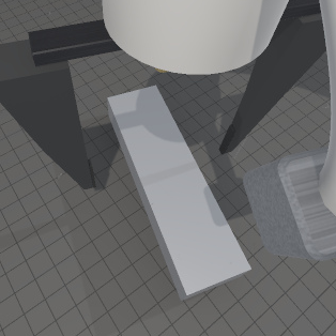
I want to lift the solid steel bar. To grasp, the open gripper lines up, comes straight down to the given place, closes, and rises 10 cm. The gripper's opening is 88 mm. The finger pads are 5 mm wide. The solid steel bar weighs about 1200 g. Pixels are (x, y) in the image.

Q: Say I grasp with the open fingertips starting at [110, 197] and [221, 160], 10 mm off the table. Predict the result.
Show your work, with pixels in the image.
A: Way in: clear.
The fingers overlap it by 14 mm from their tips.
Width at the pads: 41 mm
Once gripped, the pads press on it head-on.
Weight: about 1200 g
Center of mass: [166, 177], 1 mm horizontally from the middle of where it's gripped
The pads can hold that.
Answer: It's held firmly, and lifts cleanly.
